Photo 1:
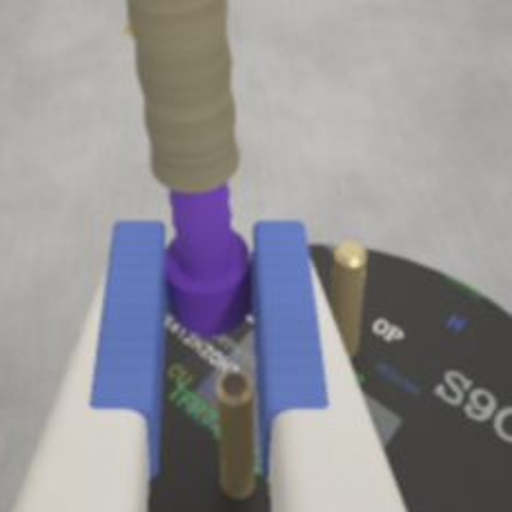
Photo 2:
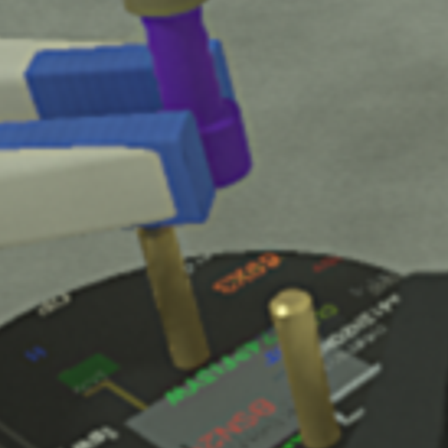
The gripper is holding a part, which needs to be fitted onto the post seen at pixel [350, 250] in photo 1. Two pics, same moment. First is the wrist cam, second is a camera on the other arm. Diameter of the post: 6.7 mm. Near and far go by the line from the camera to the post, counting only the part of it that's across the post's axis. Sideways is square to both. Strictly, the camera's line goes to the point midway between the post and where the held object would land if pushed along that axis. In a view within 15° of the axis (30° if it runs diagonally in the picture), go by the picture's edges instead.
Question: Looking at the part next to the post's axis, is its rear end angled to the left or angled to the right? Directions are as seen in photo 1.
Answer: left

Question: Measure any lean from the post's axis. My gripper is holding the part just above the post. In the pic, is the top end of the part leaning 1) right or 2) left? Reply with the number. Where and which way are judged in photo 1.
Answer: 2

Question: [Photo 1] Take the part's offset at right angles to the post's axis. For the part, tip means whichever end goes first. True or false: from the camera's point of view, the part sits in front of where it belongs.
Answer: True

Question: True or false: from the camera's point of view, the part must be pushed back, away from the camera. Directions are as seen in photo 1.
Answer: True

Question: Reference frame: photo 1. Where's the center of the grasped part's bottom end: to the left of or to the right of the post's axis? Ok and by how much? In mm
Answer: 27.4 mm left
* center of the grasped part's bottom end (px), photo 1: (211, 300)
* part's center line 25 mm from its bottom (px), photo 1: (200, 204)
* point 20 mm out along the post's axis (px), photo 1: (355, 181)
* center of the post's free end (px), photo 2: (289, 298)
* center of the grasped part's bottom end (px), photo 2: (209, 171)
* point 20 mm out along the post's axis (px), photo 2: (267, 203)
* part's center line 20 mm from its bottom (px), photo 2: (186, 76)
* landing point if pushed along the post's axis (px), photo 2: (219, 209)
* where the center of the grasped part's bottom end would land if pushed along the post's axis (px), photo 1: (213, 329)

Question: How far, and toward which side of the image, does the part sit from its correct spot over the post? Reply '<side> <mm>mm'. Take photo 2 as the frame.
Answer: left 8.1mm

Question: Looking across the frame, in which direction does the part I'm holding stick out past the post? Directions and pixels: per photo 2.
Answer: To the left.
